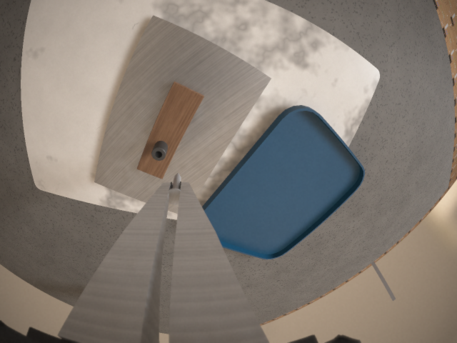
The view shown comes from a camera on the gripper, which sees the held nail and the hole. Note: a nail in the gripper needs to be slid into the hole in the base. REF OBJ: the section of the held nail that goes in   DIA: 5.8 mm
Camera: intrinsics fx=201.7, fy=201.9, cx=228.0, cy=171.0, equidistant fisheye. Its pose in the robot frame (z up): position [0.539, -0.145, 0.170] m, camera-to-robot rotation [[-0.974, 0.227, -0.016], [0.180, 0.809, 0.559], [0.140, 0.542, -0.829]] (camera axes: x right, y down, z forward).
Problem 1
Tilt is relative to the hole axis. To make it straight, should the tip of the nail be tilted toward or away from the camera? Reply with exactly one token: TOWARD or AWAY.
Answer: TOWARD
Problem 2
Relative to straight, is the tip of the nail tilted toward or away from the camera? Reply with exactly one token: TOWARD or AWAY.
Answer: AWAY
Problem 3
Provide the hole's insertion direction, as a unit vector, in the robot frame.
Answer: [0.00, 0.00, -1.00]
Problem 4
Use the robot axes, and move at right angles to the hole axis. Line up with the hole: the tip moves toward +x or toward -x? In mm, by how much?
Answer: 11 mm +x
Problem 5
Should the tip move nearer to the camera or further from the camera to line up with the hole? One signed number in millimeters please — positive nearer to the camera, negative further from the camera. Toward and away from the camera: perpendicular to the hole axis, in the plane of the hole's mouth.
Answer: 12
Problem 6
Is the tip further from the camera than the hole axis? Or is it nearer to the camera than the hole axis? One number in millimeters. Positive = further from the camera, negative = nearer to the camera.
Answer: 12
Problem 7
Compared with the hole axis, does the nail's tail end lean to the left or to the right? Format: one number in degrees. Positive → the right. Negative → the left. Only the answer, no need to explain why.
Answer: -1
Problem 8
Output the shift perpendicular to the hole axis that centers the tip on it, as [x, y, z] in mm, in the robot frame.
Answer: [11.1, -19.9, 0.0]
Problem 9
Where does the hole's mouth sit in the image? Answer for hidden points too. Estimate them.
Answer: (158, 154)
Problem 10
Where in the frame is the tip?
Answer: (178, 173)
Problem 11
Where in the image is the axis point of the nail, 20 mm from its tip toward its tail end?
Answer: (176, 184)
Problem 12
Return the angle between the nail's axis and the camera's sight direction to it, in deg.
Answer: 26
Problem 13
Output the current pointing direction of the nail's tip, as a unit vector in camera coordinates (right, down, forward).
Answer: [-0.16, -0.42, 0.89]
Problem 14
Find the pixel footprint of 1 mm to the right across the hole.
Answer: 1.2
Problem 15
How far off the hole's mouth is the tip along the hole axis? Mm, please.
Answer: 3 mm
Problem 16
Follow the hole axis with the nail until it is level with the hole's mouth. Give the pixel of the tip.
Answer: (178, 171)
